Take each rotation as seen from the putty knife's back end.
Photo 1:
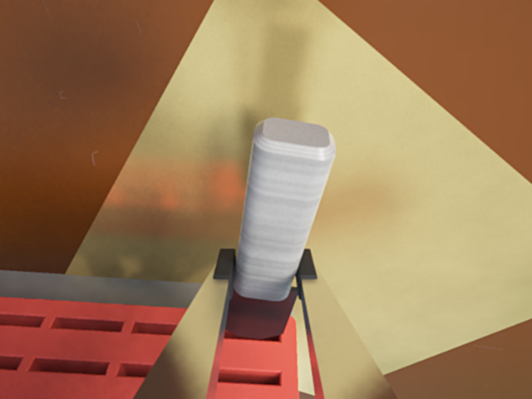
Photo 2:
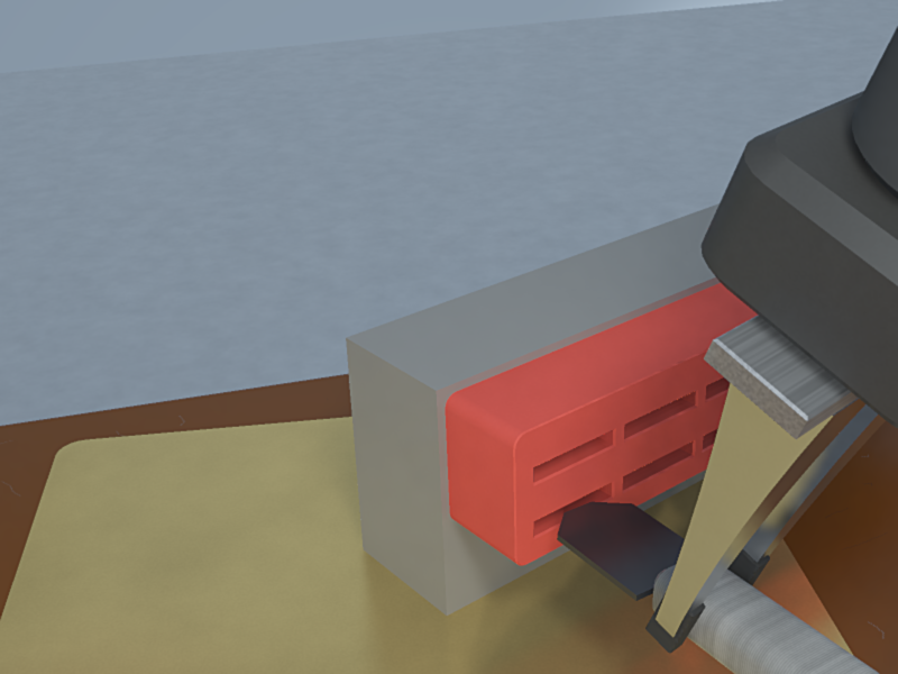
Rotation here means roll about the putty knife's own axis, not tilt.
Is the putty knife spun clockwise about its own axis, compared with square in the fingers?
Yes

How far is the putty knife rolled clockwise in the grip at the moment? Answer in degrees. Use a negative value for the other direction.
4
